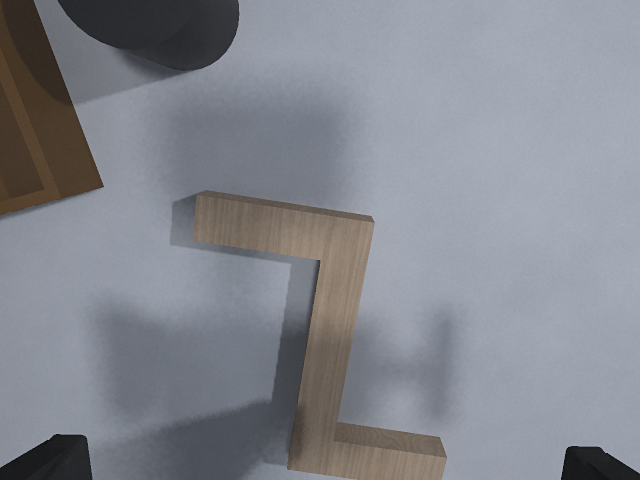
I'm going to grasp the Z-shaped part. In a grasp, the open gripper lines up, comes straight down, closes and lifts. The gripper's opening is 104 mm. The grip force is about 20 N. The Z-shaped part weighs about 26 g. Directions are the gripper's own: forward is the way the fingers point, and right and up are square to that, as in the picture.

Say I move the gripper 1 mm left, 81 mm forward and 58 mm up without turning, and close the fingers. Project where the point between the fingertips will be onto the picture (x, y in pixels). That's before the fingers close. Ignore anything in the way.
(326, 176)

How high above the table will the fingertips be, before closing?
3 mm

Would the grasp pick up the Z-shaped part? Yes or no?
No

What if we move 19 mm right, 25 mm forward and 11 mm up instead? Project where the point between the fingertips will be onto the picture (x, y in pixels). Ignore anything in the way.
(396, 375)

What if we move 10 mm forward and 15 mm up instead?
(325, 392)

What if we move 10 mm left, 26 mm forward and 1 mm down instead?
(290, 412)

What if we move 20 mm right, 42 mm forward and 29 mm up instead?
(394, 291)

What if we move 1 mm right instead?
(326, 478)

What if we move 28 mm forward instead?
(324, 402)
